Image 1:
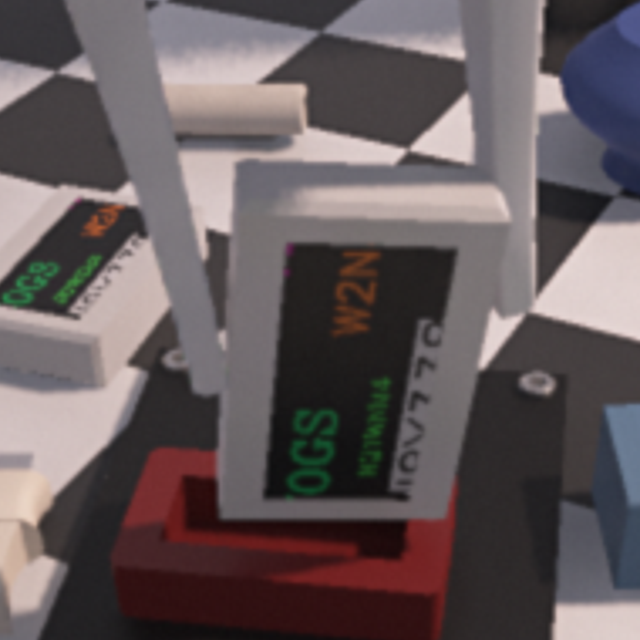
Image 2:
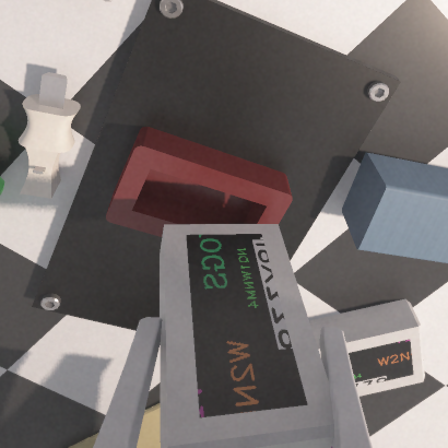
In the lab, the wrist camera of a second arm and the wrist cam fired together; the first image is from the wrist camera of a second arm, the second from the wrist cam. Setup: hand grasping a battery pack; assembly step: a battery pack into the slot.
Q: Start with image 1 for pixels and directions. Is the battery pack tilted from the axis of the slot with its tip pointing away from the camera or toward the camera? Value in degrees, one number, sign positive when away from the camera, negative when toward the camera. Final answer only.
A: 3
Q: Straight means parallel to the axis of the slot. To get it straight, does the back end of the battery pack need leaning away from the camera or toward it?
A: Away from the camera
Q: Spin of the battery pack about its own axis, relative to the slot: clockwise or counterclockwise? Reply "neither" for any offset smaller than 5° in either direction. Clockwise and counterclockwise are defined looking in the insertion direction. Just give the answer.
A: counterclockwise
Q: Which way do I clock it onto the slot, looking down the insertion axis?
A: Clockwise
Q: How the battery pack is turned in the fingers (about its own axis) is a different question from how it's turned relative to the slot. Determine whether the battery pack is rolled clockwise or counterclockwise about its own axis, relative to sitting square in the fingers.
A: clockwise
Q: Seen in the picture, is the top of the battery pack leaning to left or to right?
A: right
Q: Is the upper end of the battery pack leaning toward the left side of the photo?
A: No
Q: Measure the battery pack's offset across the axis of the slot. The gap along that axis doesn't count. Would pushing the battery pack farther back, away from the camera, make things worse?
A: No
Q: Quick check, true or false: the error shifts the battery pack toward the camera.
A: True
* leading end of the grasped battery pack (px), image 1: (329, 497)
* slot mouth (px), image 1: (287, 516)
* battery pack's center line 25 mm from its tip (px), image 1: (347, 364)
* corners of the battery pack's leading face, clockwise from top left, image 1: (225, 476), (424, 478), (433, 519), (228, 518)
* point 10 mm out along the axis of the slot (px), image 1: (284, 466)
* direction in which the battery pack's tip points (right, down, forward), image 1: [-0.09, 0.68, 0.72]
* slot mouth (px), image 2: (200, 208)
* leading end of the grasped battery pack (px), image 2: (219, 235)
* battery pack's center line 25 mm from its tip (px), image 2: (232, 317)
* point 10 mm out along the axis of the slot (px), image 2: (199, 232)
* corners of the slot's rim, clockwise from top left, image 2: (150, 168), (267, 206), (245, 244), (131, 210)
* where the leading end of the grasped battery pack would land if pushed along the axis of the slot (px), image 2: (218, 220)
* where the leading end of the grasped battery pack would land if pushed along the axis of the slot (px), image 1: (330, 529)
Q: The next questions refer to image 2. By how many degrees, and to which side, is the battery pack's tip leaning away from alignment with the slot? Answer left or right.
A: 6 degrees, left
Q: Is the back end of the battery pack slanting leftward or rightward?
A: It slants rightward.
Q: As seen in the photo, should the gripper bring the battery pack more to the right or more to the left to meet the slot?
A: It should bring it more to the left.
